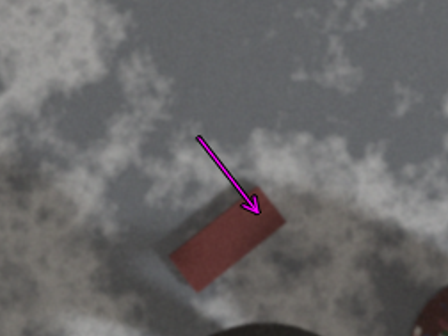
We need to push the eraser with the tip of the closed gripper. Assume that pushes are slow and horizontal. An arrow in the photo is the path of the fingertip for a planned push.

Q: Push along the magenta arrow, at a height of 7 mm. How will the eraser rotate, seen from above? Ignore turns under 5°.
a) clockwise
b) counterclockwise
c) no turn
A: a
